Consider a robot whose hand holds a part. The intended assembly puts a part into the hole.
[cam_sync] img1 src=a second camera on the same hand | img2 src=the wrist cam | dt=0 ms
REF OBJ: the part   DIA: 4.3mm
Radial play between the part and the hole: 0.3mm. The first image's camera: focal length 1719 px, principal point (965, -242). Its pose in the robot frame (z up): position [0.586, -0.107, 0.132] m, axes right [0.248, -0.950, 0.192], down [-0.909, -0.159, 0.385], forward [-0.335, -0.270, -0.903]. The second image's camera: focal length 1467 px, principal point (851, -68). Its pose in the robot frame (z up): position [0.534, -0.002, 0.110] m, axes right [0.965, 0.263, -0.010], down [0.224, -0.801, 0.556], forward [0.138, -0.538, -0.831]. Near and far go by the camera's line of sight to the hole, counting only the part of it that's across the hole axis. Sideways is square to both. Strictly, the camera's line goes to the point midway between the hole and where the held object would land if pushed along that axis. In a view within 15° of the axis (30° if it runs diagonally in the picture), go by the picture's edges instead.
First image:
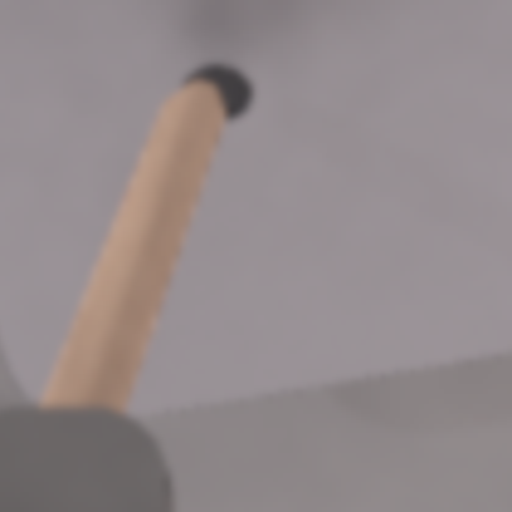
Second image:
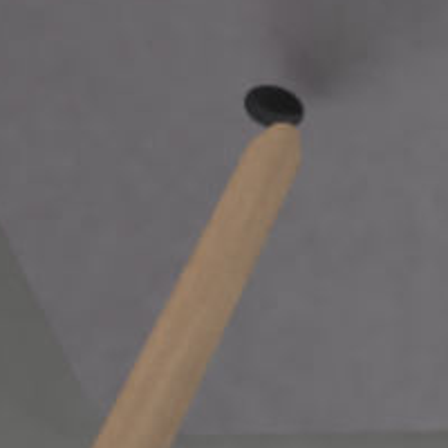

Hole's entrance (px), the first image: (217, 93)
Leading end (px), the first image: (200, 96)
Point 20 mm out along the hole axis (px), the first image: (154, 271)
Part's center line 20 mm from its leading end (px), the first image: (131, 280)
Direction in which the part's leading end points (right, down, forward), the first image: [-0.19, -0.38, 0.90]
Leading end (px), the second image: (284, 134)
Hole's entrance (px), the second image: (274, 107)
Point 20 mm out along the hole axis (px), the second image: (181, 287)
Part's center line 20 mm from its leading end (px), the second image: (192, 323)
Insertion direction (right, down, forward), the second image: [0.01, -0.56, 0.83]
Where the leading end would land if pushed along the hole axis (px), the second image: (298, 106)
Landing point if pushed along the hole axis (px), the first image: (210, 69)
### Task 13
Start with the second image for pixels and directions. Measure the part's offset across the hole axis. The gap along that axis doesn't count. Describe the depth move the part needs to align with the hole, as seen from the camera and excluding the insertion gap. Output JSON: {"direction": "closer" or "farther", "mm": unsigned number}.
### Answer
{"direction": "farther", "mm": 1.2}
